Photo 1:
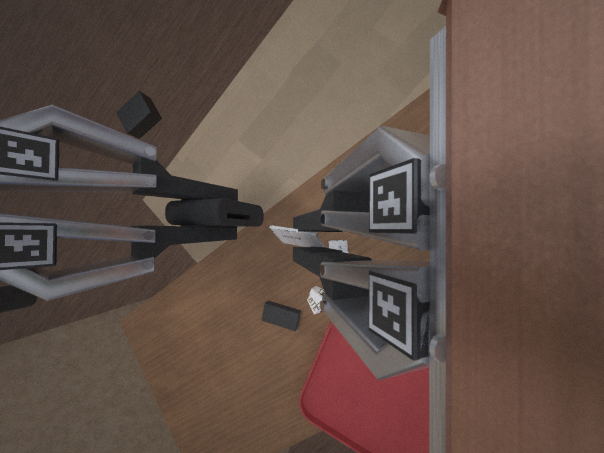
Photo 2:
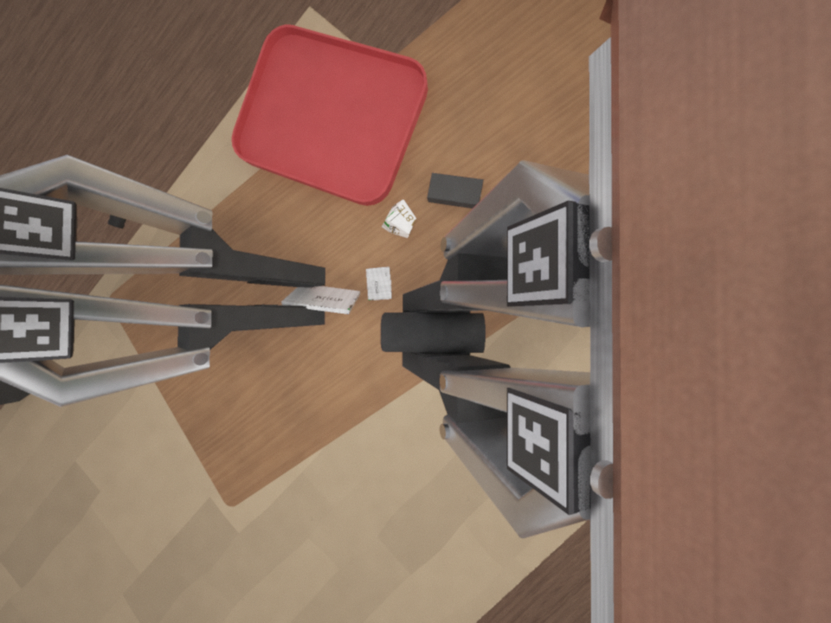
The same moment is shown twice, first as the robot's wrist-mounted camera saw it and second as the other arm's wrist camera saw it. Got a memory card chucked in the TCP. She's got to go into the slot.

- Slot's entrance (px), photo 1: [239, 216]
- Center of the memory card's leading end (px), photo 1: [276, 234]
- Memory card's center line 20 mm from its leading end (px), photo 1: [303, 239]
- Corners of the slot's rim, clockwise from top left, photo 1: [227, 213], [250, 215], [250, 219], [227, 218]
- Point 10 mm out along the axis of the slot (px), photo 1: [253, 216]
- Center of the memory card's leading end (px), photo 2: [355, 301]
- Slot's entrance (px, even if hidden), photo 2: [387, 326]
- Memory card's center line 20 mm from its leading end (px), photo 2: [315, 296]
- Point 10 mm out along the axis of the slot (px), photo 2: [365, 325]
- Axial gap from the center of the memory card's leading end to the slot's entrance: 19.1 mm
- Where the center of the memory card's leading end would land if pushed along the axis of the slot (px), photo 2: [392, 302]
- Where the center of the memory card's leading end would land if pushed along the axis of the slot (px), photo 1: [252, 234]
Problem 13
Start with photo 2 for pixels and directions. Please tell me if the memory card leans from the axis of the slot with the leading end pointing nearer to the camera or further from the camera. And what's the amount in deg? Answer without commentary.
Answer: Further, 3.8°
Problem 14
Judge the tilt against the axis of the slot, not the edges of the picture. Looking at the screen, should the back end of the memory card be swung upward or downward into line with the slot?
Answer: downward
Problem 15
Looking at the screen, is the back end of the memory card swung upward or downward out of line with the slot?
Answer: upward
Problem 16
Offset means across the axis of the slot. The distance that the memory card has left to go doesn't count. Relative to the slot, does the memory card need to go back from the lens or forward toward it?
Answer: Forward toward the lens, 15.8 mm.
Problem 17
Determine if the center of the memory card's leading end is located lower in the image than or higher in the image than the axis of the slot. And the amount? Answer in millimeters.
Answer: Higher, 11.4 mm
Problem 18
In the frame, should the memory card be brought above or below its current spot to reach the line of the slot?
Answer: Below
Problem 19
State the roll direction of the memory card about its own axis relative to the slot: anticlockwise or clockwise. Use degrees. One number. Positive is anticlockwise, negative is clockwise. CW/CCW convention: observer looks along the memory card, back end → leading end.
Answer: -26.4
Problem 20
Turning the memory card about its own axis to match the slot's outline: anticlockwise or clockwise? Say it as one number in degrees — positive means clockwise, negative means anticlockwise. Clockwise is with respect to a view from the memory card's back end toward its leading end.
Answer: -26.4
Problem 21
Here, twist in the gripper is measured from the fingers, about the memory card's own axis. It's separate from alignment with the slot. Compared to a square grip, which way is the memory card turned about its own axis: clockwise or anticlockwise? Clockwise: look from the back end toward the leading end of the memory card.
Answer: Clockwise
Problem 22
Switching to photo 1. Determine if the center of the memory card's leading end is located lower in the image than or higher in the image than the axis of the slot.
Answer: Lower
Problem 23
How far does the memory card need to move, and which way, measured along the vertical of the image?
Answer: 11.8 mm toward the top
